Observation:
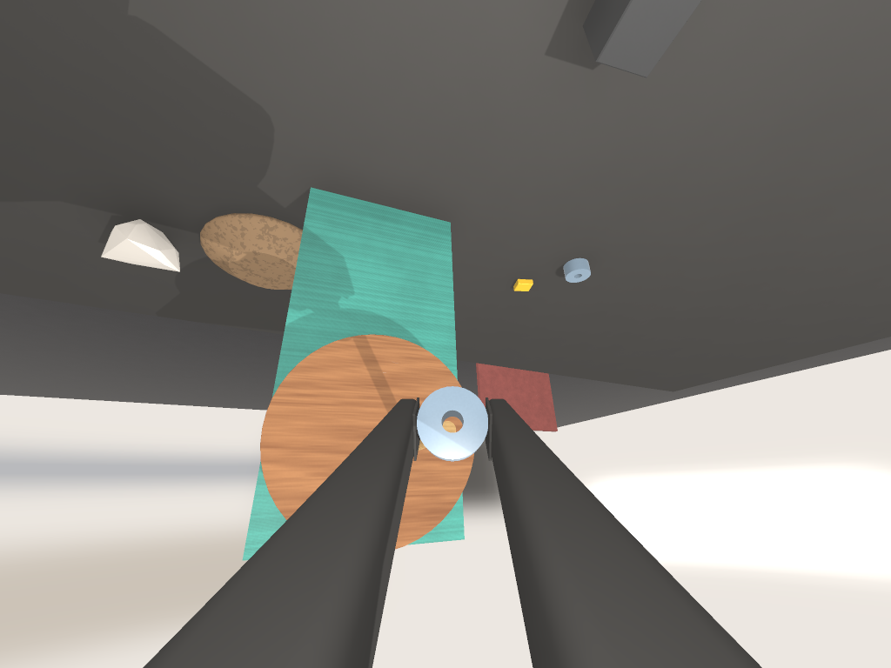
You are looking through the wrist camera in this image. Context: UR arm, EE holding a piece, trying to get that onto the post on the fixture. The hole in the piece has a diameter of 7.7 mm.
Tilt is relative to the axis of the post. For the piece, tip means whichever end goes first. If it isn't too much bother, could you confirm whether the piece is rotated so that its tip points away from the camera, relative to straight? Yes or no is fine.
Yes
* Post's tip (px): (448, 429)
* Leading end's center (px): (452, 426)
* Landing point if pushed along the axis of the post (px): (448, 428)
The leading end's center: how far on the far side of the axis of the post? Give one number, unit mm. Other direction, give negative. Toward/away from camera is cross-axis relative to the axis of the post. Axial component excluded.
0
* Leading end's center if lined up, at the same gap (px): (452, 427)
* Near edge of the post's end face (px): (440, 432)
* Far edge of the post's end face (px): (455, 426)
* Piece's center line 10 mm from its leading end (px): (452, 422)
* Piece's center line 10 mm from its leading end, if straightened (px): (462, 421)
